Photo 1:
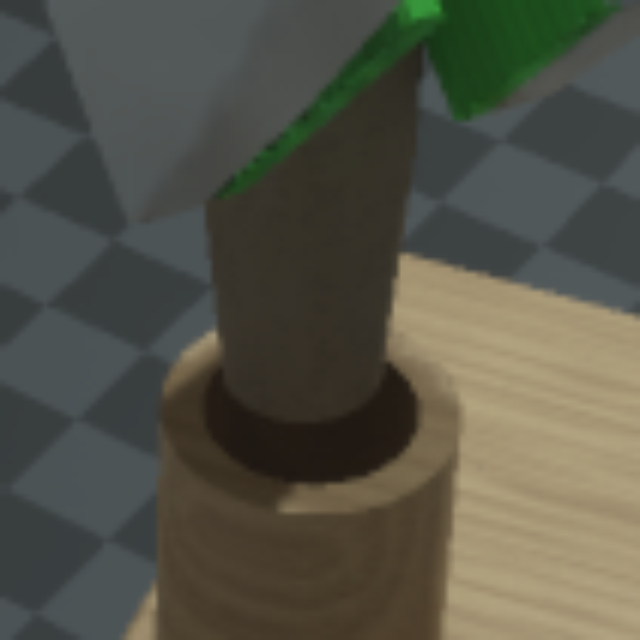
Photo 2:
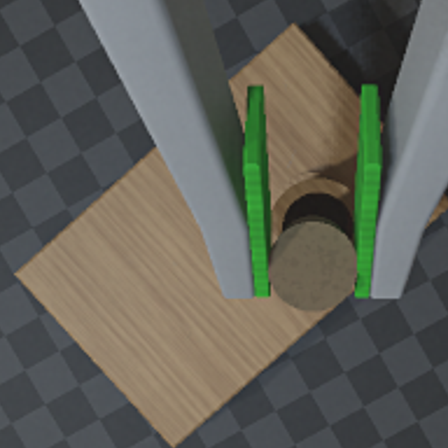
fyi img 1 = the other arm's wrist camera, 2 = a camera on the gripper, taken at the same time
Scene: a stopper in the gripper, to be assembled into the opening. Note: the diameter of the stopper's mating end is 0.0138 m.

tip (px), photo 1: (302, 370)
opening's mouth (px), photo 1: (310, 409)
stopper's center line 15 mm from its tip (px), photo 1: (305, 191)
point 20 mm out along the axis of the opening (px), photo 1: (323, 176)
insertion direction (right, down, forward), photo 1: [0.05, 0.73, 0.68]
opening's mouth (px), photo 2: (317, 227)
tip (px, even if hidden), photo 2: (312, 243)
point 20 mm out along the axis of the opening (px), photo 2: (318, 231)
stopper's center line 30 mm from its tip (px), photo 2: (312, 261)
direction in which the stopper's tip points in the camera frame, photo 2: [0.00, -0.13, 0.99]
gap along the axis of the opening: 0.4 mm
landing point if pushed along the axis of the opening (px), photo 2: (312, 243)
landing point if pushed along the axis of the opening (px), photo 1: (301, 374)

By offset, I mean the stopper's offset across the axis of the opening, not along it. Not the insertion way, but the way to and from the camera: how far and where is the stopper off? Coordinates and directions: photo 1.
3.3 mm too far from the camera

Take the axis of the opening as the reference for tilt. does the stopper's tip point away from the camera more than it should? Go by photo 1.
no

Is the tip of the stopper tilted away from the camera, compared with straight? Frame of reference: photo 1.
No

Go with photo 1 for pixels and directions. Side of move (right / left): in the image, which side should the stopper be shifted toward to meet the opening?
Right

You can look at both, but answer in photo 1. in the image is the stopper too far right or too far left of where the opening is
too far left

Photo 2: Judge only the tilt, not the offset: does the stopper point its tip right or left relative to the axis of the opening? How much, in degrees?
0 degrees
